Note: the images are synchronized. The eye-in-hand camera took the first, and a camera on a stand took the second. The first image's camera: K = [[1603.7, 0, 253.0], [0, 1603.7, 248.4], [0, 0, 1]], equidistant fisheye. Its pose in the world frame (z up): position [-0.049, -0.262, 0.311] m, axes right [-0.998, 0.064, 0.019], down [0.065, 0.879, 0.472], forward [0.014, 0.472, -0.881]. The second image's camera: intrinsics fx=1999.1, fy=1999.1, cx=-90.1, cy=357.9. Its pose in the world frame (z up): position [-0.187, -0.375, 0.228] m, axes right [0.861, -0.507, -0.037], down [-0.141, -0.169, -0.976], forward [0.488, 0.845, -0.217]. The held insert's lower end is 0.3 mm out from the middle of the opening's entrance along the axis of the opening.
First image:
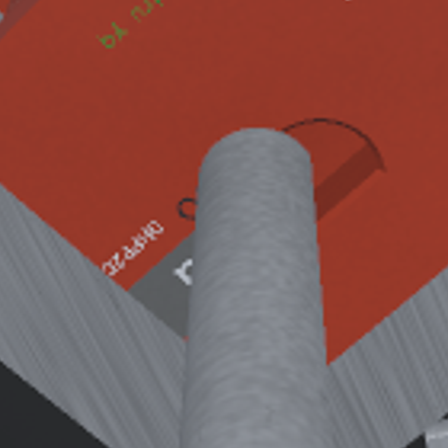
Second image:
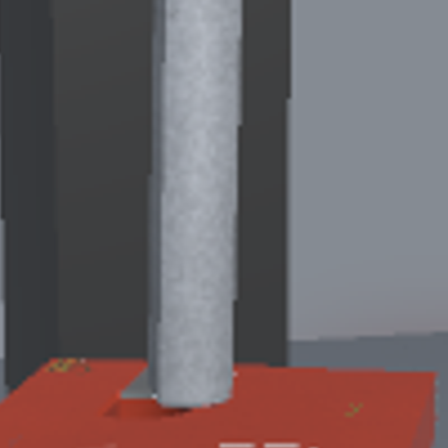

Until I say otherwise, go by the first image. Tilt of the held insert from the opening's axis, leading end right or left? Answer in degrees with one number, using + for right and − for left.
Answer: 1.0
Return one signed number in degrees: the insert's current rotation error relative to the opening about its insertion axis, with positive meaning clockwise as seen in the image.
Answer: -19.7
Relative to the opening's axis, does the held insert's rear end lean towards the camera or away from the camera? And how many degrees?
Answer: 1.2 deg towards
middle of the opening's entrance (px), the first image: (319, 180)
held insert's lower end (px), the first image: (258, 182)
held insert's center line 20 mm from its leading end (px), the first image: (258, 280)
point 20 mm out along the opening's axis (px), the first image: (332, 281)
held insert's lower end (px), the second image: (181, 395)
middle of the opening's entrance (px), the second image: (138, 405)
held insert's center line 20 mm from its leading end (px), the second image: (184, 225)
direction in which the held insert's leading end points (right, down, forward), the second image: [0.01, 0.97, 0.23]
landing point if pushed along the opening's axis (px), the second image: (181, 397)
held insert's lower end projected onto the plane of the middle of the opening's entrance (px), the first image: (258, 180)
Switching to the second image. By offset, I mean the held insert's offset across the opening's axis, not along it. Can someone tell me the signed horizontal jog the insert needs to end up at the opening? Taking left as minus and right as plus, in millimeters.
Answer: -4.9 mm
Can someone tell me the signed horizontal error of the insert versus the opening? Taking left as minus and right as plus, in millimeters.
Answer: +4.9 mm
